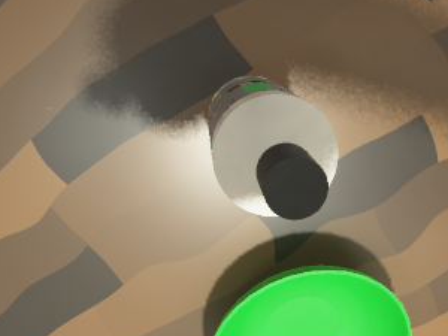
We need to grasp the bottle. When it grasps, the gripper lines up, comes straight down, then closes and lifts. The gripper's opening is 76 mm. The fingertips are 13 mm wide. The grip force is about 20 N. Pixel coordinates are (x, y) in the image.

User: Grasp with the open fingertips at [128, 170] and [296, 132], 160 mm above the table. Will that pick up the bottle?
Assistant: No.
